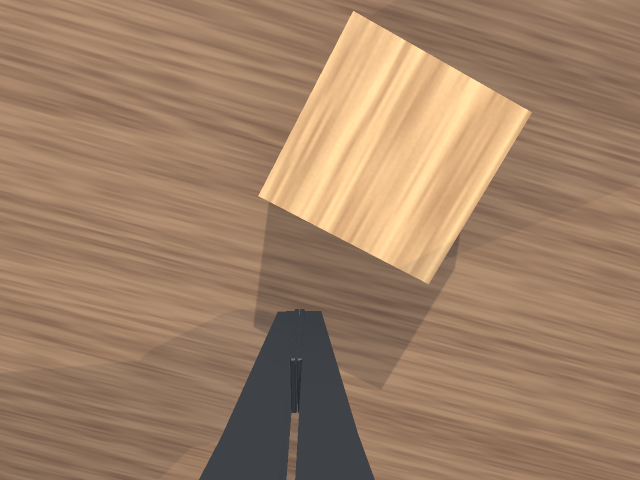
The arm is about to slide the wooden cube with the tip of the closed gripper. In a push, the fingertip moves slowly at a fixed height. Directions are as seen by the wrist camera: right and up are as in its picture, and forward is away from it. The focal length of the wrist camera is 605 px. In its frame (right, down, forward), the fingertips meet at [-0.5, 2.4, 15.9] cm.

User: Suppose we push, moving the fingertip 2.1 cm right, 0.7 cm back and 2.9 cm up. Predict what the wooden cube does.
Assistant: It slides, and turns counterclockwise by about 15° (seen from above).
